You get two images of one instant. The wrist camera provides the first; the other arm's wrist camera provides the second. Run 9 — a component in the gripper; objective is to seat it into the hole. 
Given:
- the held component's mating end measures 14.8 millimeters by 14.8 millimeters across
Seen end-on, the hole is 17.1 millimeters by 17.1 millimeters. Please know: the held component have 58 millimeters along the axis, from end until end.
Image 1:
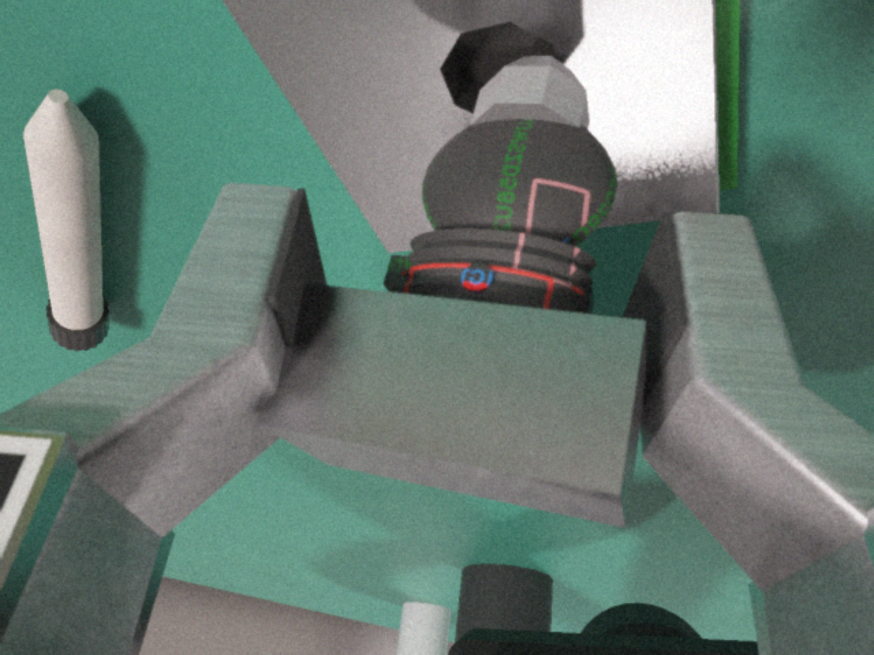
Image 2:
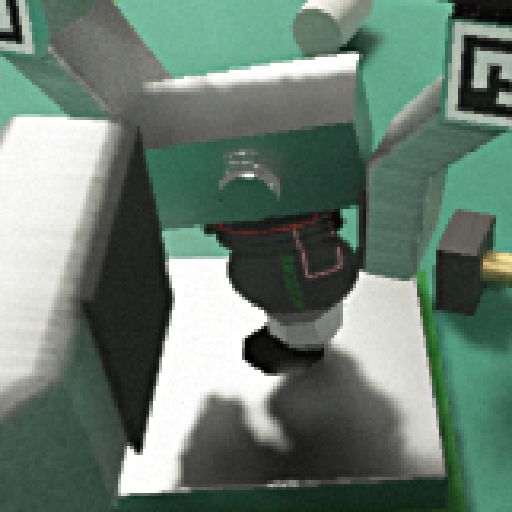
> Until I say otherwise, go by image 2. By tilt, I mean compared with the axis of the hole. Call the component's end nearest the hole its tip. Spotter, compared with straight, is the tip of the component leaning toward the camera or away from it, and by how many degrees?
Away from the camera, 5.9°
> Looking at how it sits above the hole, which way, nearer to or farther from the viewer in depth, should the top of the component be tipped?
Away from the viewer
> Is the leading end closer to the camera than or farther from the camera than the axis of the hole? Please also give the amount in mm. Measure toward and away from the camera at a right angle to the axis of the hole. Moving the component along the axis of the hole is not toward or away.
0.2 mm farther
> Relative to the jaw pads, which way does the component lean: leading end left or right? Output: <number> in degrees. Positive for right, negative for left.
9.1
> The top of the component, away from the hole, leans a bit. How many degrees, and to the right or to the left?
9.9° to the left
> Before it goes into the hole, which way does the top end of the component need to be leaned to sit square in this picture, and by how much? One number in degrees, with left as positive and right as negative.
-9.9°
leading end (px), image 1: (541, 79)
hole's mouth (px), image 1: (501, 76)
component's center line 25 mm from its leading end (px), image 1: (505, 228)
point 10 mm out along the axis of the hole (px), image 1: (495, 124)
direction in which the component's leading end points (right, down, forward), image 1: [0.24, -0.90, 0.36]
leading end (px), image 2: (312, 334)
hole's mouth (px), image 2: (282, 347)
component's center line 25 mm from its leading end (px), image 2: (284, 244)
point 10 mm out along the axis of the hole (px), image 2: (279, 309)
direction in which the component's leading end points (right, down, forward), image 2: [0.19, 0.67, 0.71]
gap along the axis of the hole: 2.9 mm
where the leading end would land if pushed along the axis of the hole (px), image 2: (313, 344)
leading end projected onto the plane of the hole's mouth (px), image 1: (542, 65)
